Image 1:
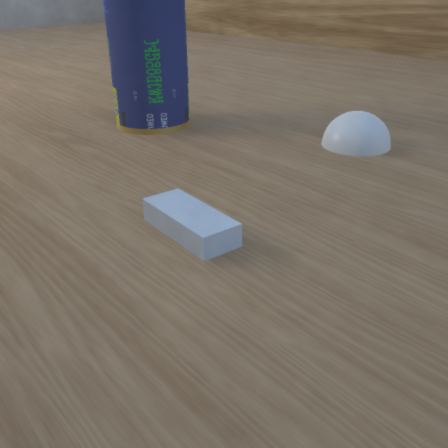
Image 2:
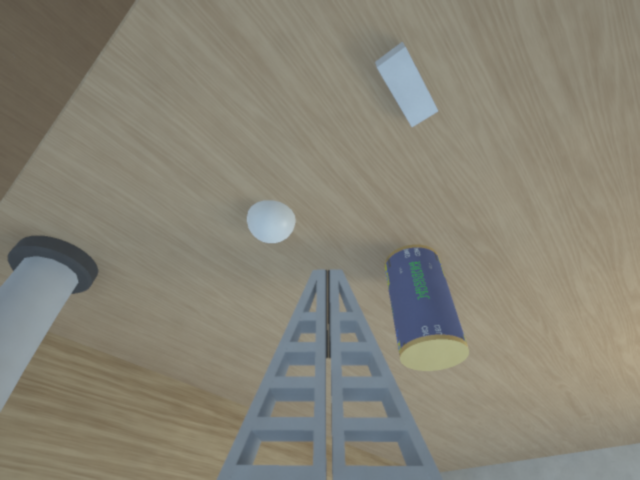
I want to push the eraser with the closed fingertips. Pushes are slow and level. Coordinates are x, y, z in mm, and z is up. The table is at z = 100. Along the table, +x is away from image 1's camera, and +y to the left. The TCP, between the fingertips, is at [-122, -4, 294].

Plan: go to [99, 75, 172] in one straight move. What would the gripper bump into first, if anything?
The can
